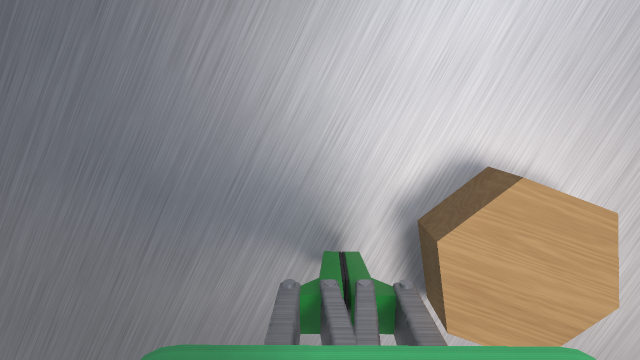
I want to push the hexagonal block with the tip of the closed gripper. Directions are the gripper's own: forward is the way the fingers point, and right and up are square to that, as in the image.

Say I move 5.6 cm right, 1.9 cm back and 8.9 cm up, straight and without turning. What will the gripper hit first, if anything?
Nothing
